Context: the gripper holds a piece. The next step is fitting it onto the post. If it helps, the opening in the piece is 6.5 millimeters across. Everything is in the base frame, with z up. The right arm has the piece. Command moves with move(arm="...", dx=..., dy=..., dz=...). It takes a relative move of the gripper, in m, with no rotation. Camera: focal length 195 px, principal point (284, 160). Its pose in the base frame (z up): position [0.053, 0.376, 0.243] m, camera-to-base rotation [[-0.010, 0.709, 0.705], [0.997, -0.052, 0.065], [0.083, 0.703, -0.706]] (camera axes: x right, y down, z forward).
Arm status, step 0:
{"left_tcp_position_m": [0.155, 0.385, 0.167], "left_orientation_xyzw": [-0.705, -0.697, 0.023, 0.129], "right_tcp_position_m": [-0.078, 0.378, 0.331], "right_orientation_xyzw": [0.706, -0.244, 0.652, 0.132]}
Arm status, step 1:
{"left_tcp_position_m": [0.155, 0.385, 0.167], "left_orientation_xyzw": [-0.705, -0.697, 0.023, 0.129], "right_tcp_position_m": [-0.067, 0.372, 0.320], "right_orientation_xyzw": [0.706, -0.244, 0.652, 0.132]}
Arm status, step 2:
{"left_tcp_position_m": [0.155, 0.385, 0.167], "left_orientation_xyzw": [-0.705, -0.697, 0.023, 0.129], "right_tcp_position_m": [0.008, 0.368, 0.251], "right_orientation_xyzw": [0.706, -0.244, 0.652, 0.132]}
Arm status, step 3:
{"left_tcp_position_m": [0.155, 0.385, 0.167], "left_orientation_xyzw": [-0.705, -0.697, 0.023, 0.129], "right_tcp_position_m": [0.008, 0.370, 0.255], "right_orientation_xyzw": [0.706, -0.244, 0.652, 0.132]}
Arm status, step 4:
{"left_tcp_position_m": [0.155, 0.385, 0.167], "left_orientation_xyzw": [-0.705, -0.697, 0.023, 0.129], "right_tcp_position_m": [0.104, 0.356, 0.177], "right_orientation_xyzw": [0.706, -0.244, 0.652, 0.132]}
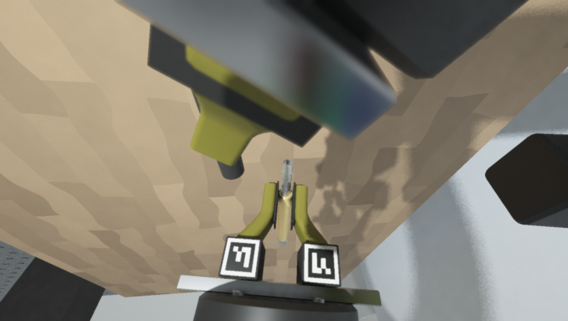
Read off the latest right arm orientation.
[0.706, -0.244, 0.652, 0.132]

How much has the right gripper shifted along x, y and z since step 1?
[0.171, -0.016, -0.143]

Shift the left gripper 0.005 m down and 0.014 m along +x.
move(arm="left", dx=0.014, dy=0.000, dz=-0.005)
